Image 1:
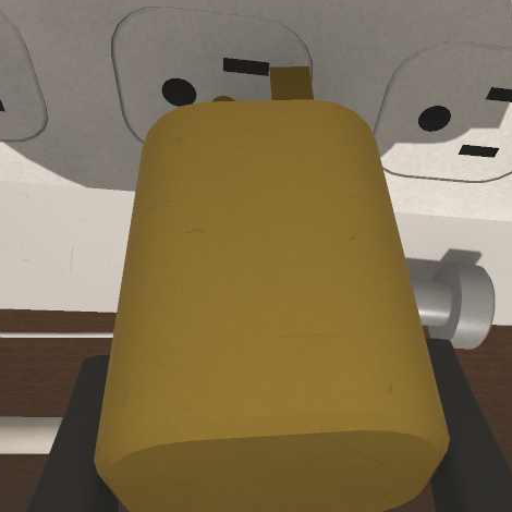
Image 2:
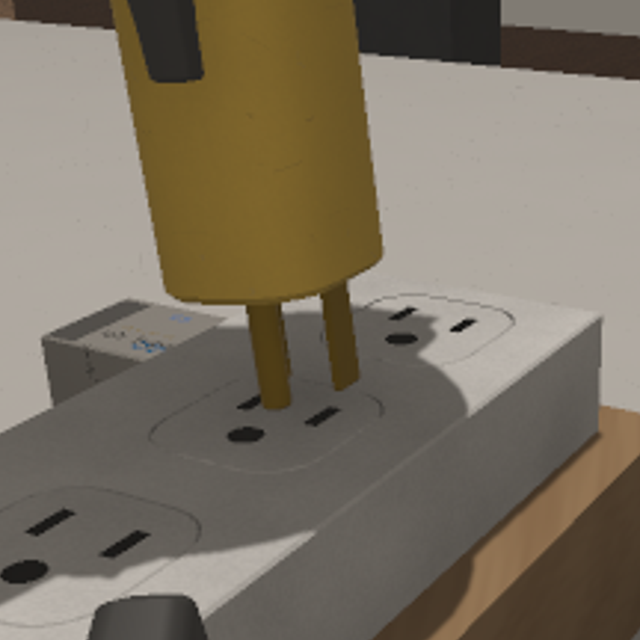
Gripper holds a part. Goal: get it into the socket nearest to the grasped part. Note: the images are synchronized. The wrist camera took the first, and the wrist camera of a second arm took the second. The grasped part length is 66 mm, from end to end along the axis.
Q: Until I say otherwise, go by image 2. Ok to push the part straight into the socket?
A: Not yet. Tilt the part's back end 3.8° right and 6.4° towards the camera, pivoting on its tip. Twist it 6.0° clockwise, as seen from its back end. Move the part 5 mm left and 6 mm towards the camera. Then push it straight in.
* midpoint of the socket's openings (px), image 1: (214, 96)
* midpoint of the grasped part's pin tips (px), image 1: (259, 106)
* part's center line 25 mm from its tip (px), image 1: (263, 207)
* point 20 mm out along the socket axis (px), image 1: (205, 185)
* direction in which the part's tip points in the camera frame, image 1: [-0.08, -0.80, 0.59]
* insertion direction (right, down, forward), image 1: [-0.01, -0.87, 0.50]
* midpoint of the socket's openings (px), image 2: (269, 420)
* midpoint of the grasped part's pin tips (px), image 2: (296, 394)
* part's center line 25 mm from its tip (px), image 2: (272, 237)
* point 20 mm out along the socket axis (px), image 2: (257, 297)
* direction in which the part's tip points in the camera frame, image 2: [0.08, 0.92, 0.39]
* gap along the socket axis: 1 mm
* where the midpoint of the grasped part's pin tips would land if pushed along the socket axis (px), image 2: (297, 402)
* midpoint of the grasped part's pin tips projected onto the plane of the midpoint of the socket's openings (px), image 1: (259, 100)
